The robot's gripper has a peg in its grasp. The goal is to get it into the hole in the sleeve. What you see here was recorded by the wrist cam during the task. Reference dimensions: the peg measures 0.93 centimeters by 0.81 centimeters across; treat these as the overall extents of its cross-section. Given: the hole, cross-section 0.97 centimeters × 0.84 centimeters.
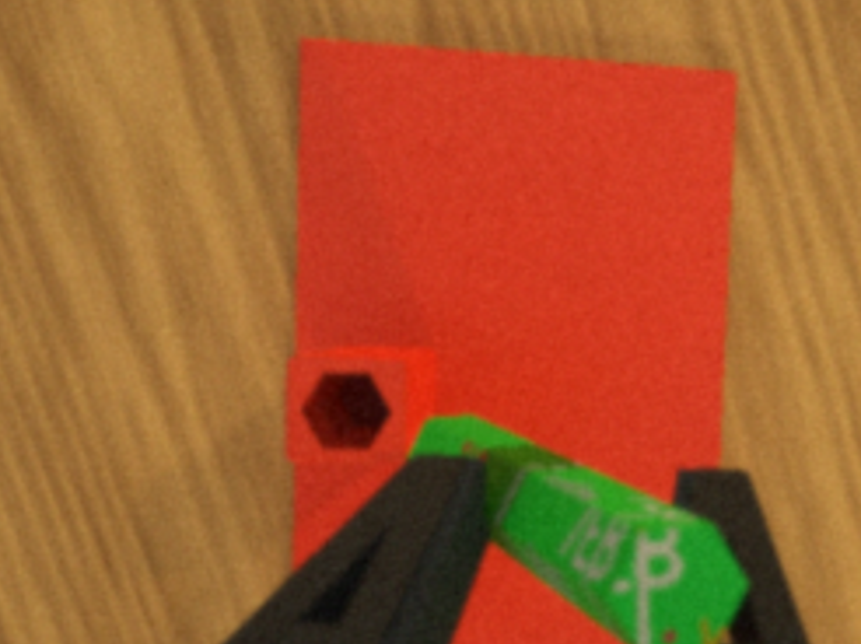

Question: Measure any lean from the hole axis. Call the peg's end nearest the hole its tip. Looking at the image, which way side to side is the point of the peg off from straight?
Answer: Left

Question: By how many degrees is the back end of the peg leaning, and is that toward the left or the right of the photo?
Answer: 15°, toward the right.

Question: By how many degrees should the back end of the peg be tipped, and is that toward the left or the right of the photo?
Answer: 15°, toward the left.

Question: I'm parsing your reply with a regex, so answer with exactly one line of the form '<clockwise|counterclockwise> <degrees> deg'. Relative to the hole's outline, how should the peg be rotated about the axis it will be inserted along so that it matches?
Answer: clockwise 4 deg

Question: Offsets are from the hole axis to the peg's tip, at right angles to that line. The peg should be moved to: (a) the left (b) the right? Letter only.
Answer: a

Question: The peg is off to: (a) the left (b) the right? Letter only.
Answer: b

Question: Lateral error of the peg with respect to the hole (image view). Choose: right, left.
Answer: Right

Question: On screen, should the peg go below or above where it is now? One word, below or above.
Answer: above

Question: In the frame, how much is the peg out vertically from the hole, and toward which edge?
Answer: 3.9 mm, toward the bottom edge

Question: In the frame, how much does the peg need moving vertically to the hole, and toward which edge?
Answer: 3.9 mm, toward the top edge

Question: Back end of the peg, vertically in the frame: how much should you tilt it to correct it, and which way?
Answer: 2°, up

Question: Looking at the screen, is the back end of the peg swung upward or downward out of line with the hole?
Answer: downward
